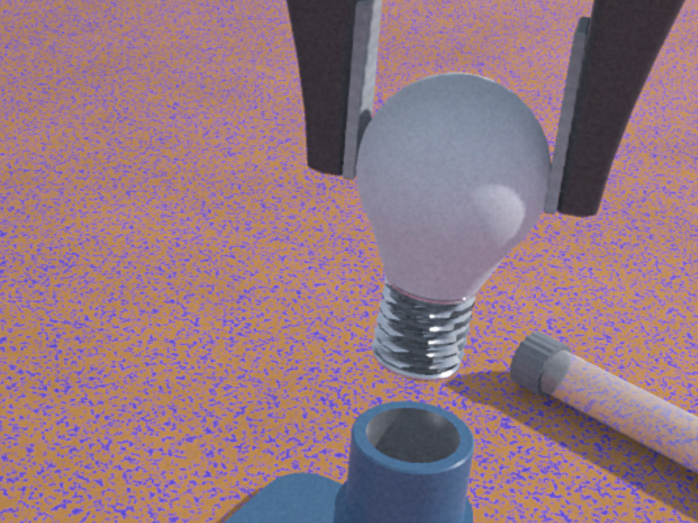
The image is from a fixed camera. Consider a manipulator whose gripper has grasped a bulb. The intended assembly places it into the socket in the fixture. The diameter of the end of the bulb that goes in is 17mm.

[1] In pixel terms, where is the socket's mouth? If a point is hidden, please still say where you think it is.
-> [413, 434]
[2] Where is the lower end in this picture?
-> [415, 358]
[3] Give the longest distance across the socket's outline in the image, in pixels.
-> 95 px
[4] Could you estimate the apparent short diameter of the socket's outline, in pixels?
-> 54 px
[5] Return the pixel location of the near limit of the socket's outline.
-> [409, 462]
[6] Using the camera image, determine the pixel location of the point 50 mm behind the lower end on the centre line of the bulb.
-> [468, 97]
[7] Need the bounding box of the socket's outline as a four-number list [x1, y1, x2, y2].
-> [366, 407, 460, 463]
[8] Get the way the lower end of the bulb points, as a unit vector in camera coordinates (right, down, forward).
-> [-0.15, 0.86, 0.49]
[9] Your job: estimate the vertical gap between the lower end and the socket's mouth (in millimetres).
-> 17.5 mm
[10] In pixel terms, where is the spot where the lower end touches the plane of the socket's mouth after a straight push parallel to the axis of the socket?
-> [406, 436]
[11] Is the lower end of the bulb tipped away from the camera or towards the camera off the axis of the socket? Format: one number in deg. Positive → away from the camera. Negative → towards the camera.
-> -1
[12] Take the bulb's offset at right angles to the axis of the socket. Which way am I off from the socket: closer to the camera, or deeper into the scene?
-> Closer to the camera.
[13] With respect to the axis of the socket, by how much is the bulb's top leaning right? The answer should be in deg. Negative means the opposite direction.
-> 4
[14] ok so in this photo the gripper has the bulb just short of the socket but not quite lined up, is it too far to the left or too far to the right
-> too far to the left
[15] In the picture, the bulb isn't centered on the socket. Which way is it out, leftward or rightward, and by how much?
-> Leftward, 1.2 mm
